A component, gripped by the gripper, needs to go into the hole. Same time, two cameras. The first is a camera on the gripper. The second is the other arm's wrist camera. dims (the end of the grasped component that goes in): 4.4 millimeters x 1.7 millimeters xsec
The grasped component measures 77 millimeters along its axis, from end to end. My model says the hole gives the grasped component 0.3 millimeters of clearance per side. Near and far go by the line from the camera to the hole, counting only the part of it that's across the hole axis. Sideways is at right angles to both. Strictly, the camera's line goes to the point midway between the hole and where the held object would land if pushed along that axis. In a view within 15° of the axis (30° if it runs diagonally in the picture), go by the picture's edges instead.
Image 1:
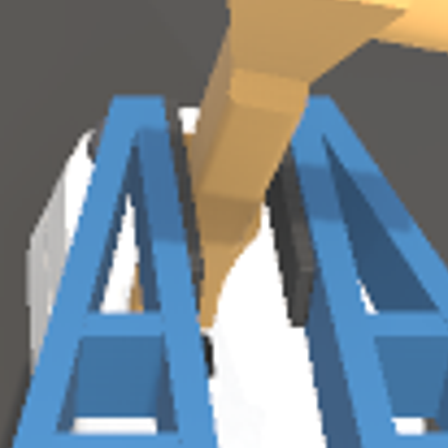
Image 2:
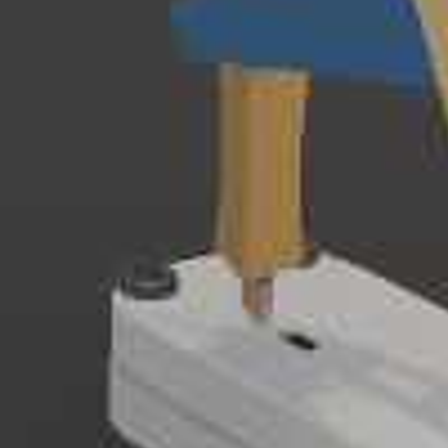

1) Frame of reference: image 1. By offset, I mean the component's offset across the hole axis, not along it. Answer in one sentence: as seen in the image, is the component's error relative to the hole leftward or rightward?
Its error is leftward.
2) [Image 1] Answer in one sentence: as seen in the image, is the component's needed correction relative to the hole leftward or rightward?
Its needed correction is rightward.
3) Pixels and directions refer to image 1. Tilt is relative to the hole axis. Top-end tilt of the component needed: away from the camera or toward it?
The top end needs tilting 15° away from the camera.
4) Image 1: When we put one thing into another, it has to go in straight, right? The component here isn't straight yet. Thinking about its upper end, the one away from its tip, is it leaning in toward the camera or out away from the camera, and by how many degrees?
In toward the camera, 15 degrees.
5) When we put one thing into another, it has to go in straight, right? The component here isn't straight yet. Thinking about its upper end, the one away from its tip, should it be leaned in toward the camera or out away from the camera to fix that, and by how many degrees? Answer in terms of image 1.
Out away from the camera, 15 degrees.
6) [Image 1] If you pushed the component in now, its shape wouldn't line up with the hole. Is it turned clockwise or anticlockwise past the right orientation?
It's turned clockwise past it.
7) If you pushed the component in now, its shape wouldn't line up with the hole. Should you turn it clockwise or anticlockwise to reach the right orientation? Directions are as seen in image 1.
Turn it anticlockwise.
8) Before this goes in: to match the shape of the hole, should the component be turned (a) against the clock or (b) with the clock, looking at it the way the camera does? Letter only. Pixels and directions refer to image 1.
a
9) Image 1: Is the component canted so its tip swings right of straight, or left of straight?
Right
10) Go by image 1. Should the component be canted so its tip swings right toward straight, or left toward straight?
Left
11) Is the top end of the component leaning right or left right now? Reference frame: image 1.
Left
